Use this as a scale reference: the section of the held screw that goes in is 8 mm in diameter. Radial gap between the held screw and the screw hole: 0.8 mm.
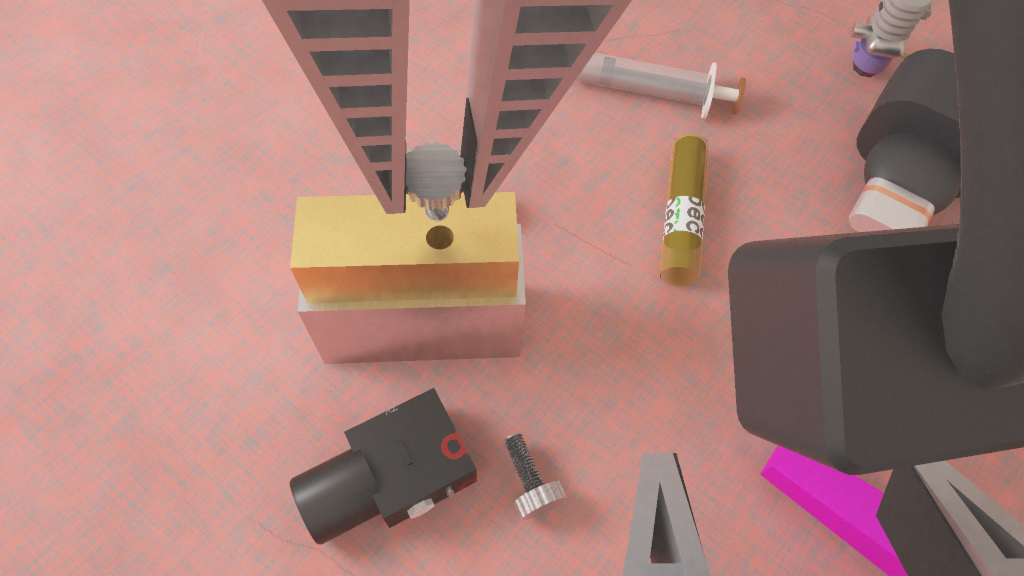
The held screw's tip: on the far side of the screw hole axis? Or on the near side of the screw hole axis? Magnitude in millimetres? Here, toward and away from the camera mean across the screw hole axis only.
4.1 mm to the far side
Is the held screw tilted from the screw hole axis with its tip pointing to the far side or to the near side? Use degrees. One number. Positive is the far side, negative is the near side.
10.4
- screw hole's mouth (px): [439, 237]
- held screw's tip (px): [437, 210]
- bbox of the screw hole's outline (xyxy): [425, 225, 453, 249]
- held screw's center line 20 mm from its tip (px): [435, 185]
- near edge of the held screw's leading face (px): [438, 221]
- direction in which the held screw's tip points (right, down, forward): [-0.07, 0.30, 0.95]
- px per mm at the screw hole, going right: 3.0
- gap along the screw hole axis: 10.2 mm
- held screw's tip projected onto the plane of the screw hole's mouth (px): [438, 227]
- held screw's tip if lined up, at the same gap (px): [438, 221]
